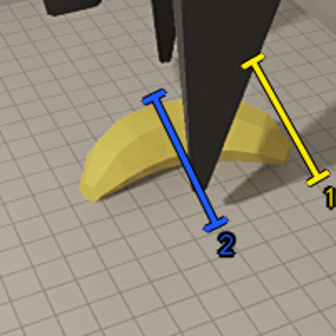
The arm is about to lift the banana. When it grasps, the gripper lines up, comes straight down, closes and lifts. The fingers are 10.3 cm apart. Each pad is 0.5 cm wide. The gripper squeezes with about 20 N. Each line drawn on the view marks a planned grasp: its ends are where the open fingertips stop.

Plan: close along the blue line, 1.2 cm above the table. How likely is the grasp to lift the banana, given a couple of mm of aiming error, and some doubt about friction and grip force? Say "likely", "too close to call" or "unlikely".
likely
